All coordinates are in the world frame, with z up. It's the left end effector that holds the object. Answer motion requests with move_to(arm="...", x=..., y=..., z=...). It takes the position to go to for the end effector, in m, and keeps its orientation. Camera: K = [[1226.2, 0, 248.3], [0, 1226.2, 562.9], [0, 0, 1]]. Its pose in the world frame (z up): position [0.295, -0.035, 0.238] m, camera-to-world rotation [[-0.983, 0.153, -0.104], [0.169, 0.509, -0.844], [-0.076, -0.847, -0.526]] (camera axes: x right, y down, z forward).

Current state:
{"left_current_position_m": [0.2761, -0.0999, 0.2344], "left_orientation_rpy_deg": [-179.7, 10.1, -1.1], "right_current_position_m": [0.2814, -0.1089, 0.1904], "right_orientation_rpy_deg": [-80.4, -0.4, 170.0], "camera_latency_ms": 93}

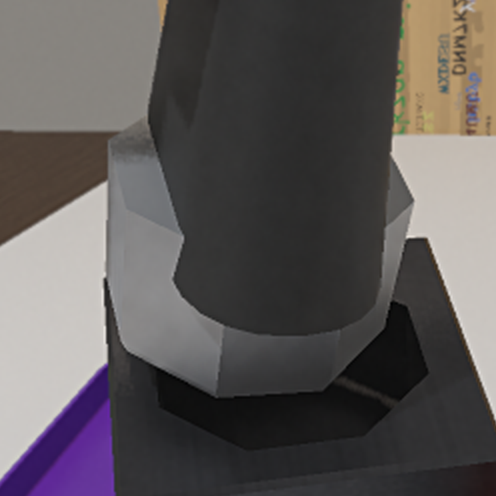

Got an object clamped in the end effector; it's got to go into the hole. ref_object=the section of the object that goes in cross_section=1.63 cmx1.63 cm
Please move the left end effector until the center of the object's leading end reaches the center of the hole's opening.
move_to(arm="left", x=0.2738, y=-0.0981, z=0.2318)
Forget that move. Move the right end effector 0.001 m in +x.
move_to(arm="right", x=0.2824, y=-0.1089, z=0.1904)
